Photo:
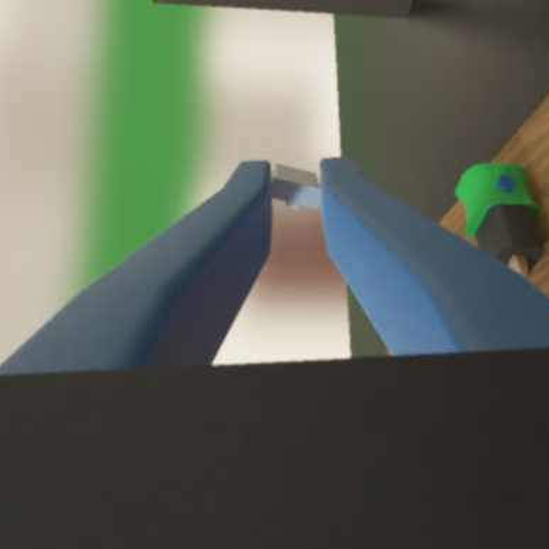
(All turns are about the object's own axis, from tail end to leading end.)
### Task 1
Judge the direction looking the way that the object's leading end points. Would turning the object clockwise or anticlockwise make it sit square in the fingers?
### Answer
anticlockwise
